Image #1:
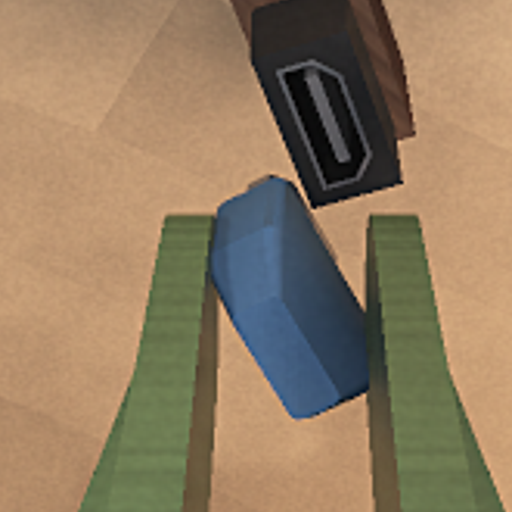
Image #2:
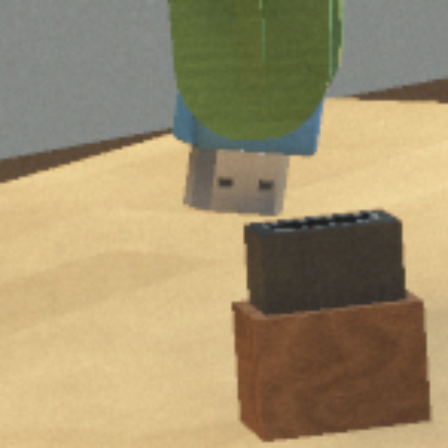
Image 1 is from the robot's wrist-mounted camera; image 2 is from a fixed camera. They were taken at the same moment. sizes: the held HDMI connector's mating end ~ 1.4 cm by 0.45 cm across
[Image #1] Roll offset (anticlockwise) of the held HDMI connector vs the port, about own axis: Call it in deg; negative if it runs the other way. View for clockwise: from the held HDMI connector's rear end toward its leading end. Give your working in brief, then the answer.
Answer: Across its leading end, its midline runs from [279, 236] to [315, 218]
Matched to the port, that would run from [278, 233] to [317, 221]
So it's rolled about 10° anticlockwise
Answer: 10
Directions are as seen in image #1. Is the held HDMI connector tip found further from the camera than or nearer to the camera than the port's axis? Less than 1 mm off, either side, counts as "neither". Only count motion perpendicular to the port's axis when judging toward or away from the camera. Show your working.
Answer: Image #1: leading end at [297, 227], port at [328, 123]
Image #2: leading end at [234, 211], port at [322, 222]
Let g be the gap along the axis, d the offset away from image #1's camera, and s the offset to the right in image #1
s ≈ -3.7 mm
In image #1 it looks 11.0 mm out along the axis: 0.54 g + 0.84 d + 0.02 s = 11.0
In image #2 it looks 2.3 mm out along the axis: 0.98 g + 0.01 d - 0.18 s = 2.3
Solving: g = 1.5 mm, d = 12.2 mm
Answer: further
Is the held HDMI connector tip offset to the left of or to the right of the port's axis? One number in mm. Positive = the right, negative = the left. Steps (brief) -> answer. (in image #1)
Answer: Leading end at [297, 227], port at [328, 123]
Gap along the axis ≈ 1.5 mm
Pushed straight in, it lands at [297, 218]
Its miss has a component of 34.6 px to the left
Scale that way ≈ 9.32 px/mm
Offset = 34.6 / 9.32 = 3.7 mm
Answer: -3.7
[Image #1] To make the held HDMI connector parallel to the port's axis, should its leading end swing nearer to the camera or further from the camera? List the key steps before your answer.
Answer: Leading end at [297, 227]
20 mm back along its center line: [289, 321]
If it were straight, that would be at [299, 357]
The difference has a component of 32.9 px nearer to the camera
At about 8.1 px/mm, that's 32.9 / 8.1 = 4.1 mm
Its rear end leans asin(4.1 / 20) = 12° that way, so its leading end points further from the camera
Answer: nearer
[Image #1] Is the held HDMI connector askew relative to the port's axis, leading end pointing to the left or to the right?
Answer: right
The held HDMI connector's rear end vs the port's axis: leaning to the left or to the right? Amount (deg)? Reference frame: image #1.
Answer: left, 2°
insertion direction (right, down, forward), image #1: [-0.01, -0.48, 0.87]
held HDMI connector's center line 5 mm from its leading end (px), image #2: [239, 176]
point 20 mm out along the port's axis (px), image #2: [312, 78]
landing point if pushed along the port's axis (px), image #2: [235, 222]
